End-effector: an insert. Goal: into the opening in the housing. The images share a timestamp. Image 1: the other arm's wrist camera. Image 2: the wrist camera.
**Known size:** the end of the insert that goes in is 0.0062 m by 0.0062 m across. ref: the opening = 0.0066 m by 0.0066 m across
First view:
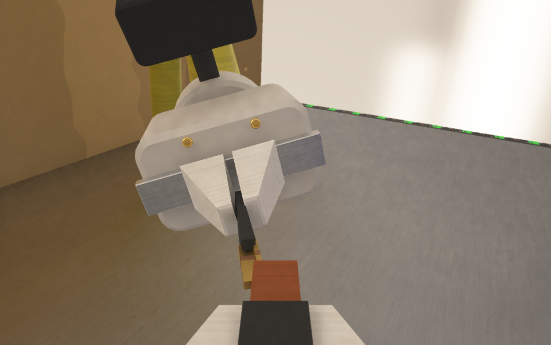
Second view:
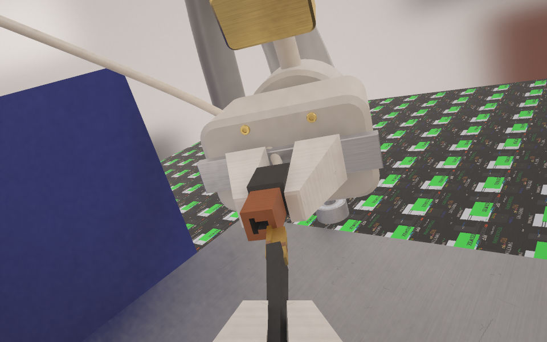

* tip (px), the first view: (254, 284)
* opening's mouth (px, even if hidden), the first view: (275, 278)
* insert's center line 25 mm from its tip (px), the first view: (245, 238)
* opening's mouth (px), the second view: (259, 225)
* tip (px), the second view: (277, 231)
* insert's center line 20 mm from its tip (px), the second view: (277, 265)
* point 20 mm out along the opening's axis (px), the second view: (246, 261)
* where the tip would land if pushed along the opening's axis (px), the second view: (277, 230)
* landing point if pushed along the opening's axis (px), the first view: (254, 286)
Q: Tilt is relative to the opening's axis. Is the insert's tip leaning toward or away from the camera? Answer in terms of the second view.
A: It's leaning away from the camera.
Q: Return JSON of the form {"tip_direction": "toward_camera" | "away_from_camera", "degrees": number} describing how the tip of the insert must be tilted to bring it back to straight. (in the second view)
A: {"tip_direction": "toward_camera", "degrees": 5}
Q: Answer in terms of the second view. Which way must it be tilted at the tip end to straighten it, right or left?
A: right
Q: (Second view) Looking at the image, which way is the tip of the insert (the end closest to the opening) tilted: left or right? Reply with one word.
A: left
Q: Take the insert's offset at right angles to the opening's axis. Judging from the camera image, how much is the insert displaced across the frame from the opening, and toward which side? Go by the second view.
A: 6.5 mm toward the right
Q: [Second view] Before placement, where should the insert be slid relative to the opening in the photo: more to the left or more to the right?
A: It should be slid more to the left.
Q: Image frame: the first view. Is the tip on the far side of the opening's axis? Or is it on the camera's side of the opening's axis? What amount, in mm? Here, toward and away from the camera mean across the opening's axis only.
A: 2.9 mm to the far side
